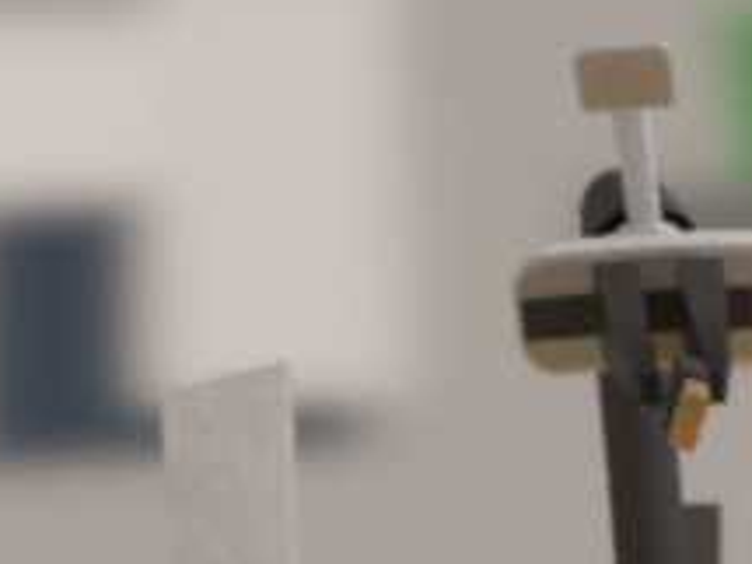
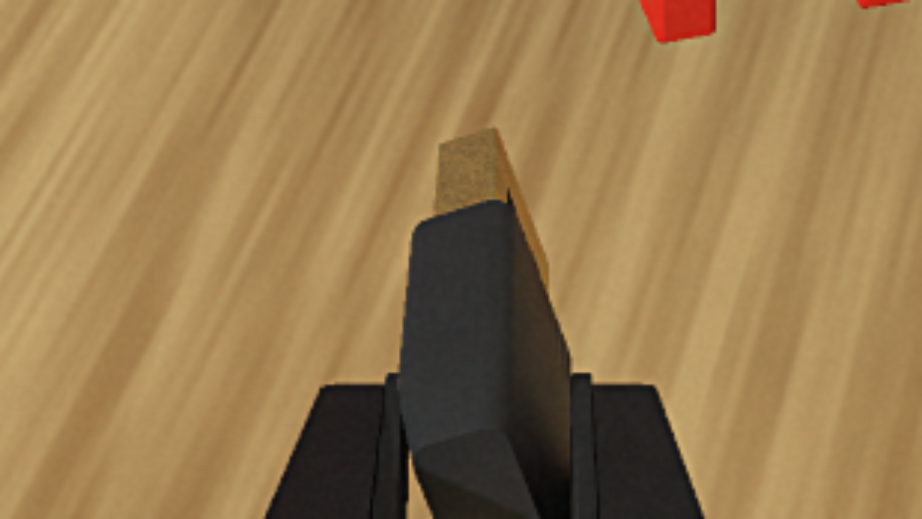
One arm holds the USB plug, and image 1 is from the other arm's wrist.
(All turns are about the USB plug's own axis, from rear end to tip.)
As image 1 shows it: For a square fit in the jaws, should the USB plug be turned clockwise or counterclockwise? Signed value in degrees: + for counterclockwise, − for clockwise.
19

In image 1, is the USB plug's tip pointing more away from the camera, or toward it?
Toward
